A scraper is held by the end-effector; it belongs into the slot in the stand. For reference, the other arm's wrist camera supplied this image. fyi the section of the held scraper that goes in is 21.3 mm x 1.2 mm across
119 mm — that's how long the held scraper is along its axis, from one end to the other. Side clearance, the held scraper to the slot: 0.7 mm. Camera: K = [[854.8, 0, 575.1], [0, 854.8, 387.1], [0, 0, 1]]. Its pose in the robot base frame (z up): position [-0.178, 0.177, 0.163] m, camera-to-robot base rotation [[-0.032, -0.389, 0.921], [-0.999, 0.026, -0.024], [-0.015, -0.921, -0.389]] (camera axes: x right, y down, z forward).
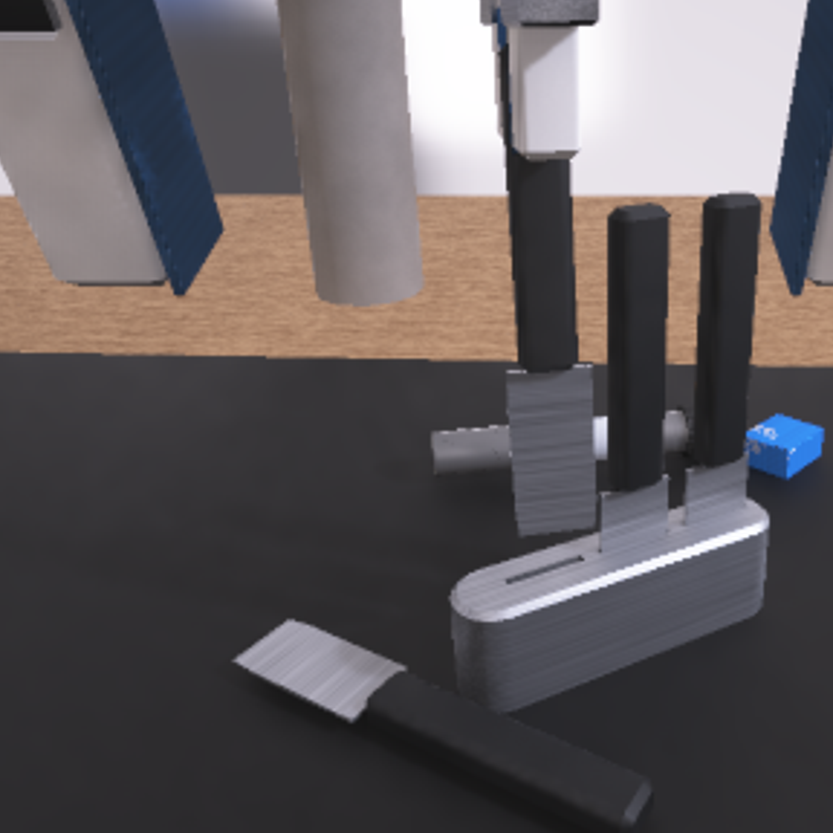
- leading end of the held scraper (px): [557, 531]
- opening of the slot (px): [544, 569]
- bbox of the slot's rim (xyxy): [503, 555, 584, 585]
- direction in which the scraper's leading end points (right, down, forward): [0.04, 0.95, 0.30]
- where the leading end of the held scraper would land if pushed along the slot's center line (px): [558, 565]
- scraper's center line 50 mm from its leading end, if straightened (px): [552, 351]
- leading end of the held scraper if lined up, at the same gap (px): [543, 535]
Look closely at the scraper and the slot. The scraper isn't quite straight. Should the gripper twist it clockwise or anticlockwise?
anticlockwise
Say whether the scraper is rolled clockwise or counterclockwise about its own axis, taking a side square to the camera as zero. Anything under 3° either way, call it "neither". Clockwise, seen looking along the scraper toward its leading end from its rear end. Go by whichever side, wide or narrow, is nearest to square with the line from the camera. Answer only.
counterclockwise
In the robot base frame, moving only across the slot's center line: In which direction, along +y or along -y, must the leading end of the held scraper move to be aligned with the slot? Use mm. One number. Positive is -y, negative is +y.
-3.6
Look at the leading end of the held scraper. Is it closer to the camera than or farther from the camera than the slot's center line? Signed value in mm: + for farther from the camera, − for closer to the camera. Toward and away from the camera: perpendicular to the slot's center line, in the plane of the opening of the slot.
1.5
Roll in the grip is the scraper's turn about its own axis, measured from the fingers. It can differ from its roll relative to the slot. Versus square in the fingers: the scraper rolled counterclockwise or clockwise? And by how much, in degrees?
clockwise, 2°
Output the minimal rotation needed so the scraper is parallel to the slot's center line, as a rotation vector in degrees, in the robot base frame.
[1, -6, 0]
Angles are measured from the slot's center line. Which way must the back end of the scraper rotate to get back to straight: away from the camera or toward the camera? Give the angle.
Toward the camera, 6°
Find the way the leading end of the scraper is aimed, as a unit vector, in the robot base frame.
[-0.10, -0.02, -0.99]
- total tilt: 6°
